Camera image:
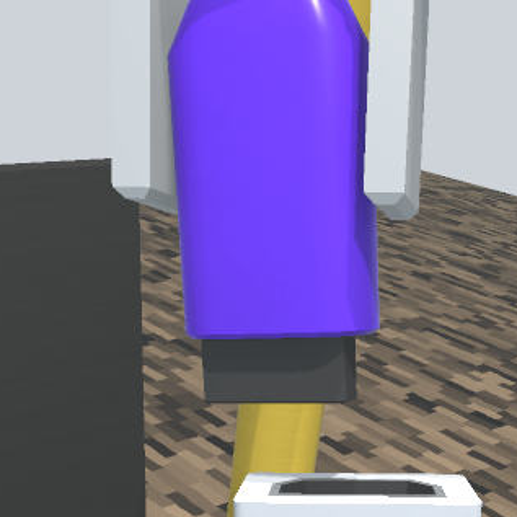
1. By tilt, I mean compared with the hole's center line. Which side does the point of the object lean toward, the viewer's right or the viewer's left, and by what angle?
The viewer's right, 3°

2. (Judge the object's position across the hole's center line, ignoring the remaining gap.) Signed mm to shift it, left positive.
-9.2 mm

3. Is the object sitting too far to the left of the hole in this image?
Yes

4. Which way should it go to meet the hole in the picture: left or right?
Right

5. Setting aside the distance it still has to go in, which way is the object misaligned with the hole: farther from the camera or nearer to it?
Farther

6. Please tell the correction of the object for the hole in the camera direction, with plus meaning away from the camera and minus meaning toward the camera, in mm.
-5.0 mm
